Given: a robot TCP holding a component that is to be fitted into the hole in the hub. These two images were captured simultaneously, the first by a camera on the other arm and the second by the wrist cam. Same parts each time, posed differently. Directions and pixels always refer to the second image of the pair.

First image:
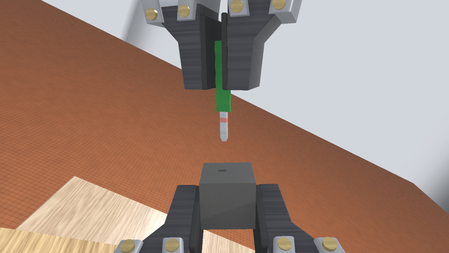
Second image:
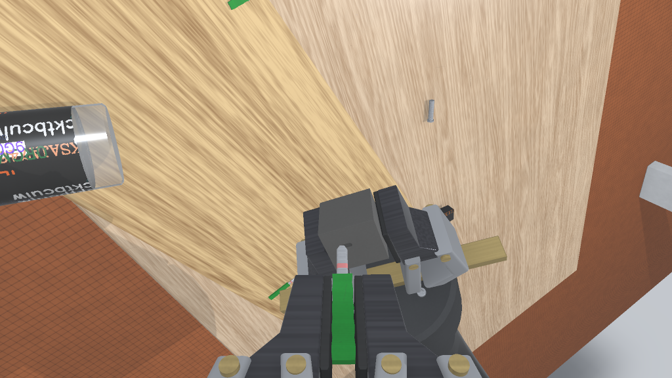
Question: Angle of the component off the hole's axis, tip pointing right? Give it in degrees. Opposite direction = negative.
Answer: 0
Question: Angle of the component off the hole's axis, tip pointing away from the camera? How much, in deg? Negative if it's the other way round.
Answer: 0
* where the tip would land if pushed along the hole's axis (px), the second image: [341, 227]
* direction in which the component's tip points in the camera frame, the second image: [0.00, -0.57, 0.82]

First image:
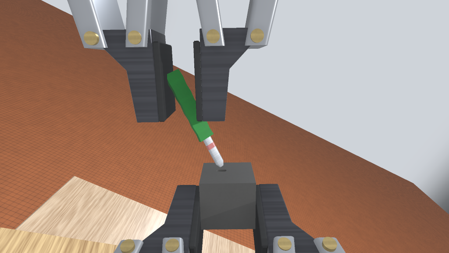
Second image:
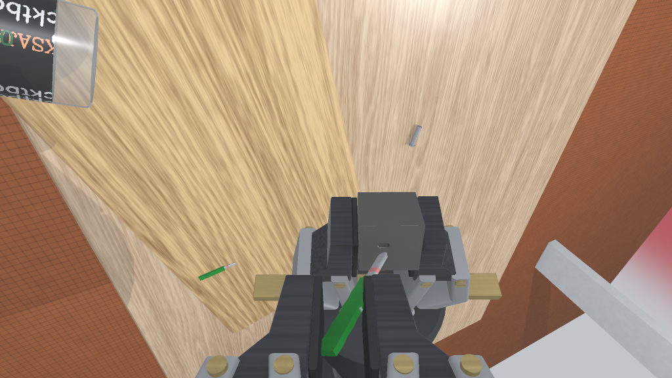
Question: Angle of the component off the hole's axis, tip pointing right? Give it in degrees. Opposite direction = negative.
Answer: 25
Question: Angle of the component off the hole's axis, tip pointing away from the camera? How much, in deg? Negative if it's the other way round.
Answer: 6
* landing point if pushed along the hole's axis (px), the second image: [383, 248]
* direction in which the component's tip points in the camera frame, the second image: [0.44, -0.48, 0.76]

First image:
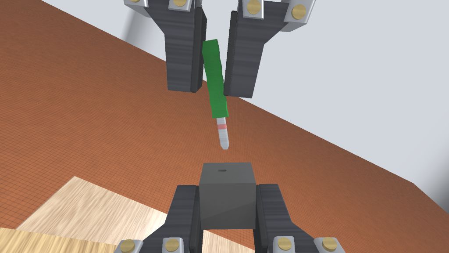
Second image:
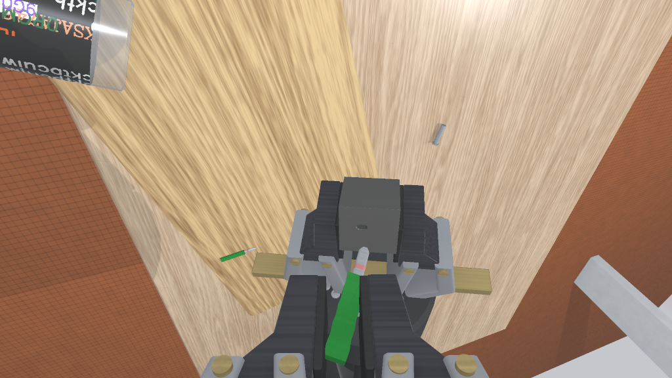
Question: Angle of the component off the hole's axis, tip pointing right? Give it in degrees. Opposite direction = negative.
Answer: 7
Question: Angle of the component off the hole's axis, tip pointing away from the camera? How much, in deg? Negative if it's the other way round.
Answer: -1
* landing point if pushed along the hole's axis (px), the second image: [366, 229]
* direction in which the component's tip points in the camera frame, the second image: [0.24, -0.54, 0.80]

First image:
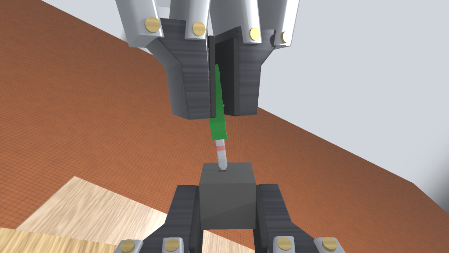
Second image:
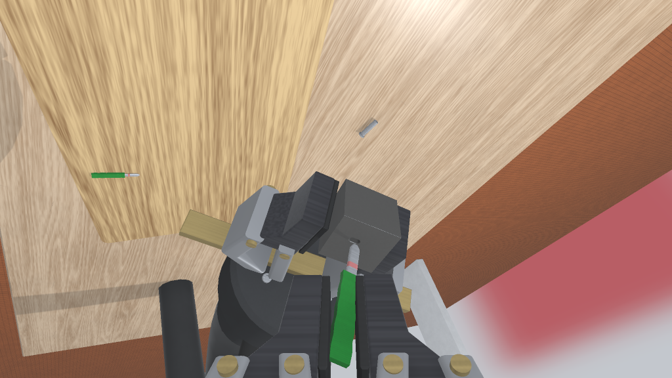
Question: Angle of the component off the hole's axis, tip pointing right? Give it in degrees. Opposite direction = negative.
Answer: 5
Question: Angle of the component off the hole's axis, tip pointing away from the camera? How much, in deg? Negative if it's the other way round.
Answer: 2
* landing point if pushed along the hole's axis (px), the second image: [355, 243]
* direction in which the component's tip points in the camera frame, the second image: [0.14, -0.58, 0.80]
